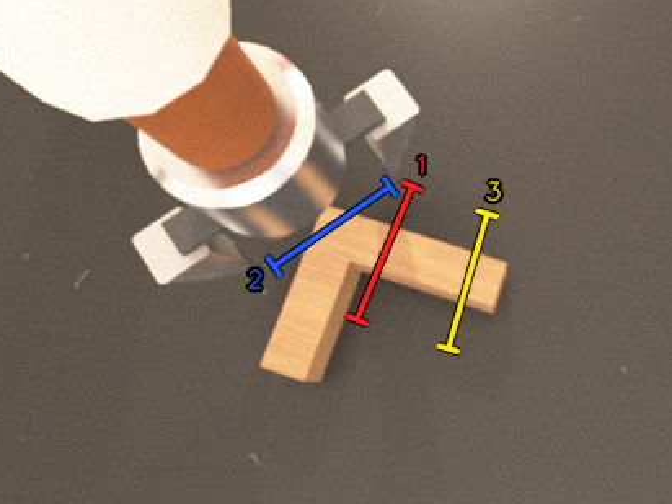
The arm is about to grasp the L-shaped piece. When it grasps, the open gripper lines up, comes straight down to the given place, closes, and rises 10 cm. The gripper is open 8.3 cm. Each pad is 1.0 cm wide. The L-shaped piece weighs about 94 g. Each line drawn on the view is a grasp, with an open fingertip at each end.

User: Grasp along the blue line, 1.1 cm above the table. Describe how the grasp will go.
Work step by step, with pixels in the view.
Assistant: Open fingertips: (273, 266) and (389, 186)
Way in: clear.
The fingers overlap it by 2.3 cm from their tips.
They meet a corner or a slope.
That's too steep for friction to hold.
Answer: It slips out as the fingers close.
